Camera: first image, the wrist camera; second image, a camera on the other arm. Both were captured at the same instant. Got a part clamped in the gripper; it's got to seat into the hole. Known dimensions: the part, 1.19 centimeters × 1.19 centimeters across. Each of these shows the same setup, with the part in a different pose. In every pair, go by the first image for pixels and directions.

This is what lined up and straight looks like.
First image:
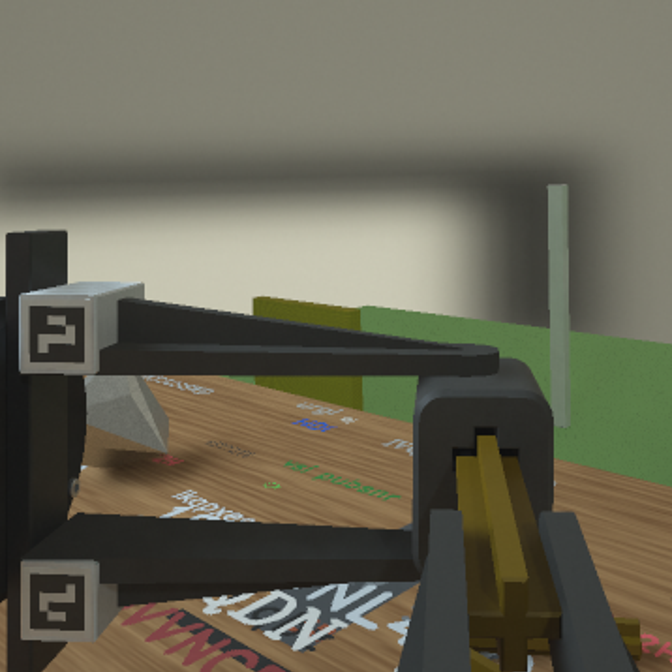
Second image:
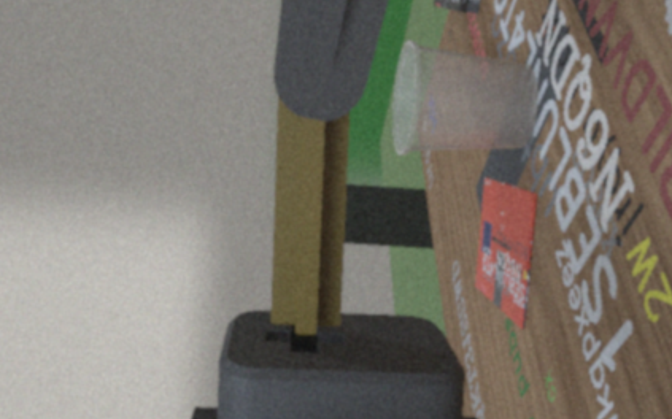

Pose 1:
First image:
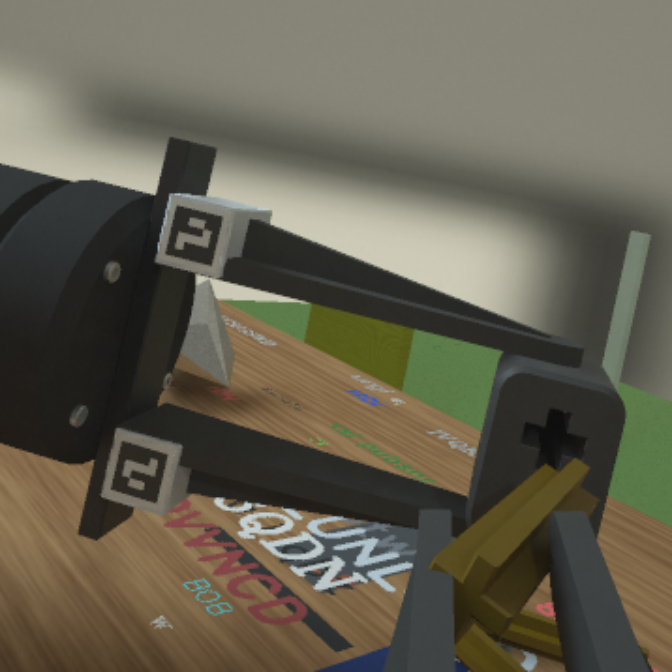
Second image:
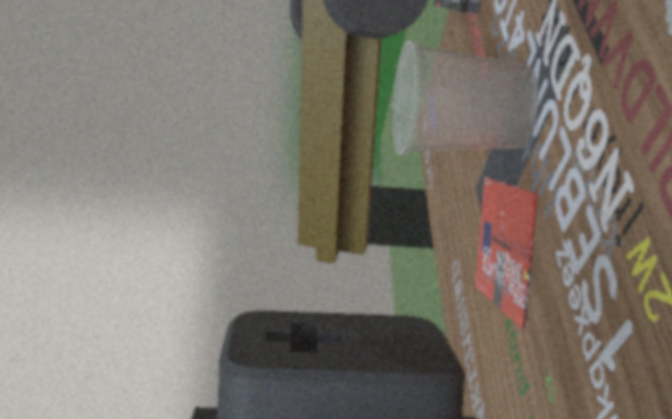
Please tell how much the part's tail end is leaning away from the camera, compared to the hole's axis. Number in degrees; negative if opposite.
-7

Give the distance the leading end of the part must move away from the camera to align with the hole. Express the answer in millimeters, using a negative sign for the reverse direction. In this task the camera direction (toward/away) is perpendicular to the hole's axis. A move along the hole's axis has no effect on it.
-5.3
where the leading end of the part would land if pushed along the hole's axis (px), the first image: [564, 465]

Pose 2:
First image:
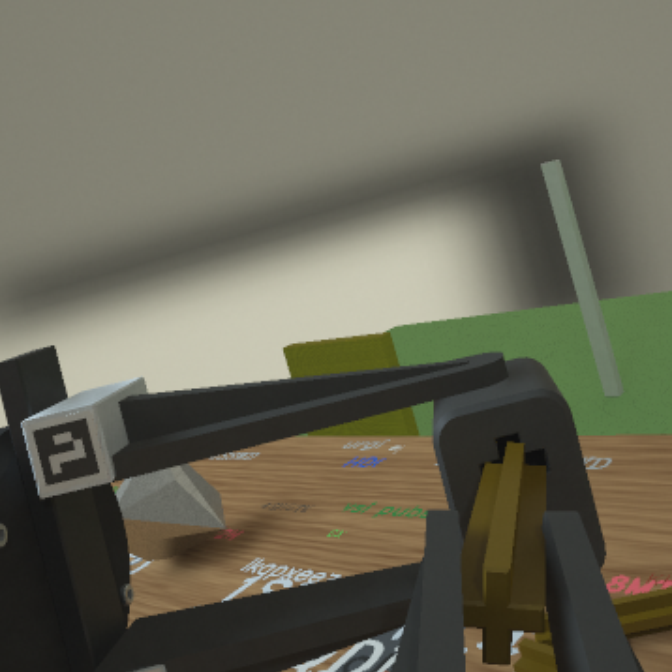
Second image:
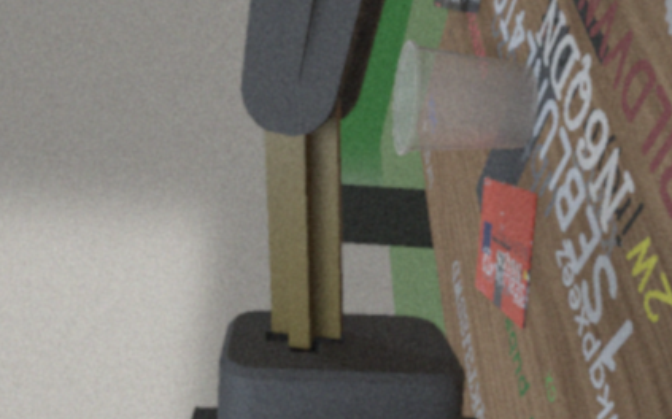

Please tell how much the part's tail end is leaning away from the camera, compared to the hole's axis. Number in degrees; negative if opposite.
-4

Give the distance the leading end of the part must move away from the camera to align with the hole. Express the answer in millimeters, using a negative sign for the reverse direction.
-0.5
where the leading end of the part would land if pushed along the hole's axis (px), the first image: [515, 470]
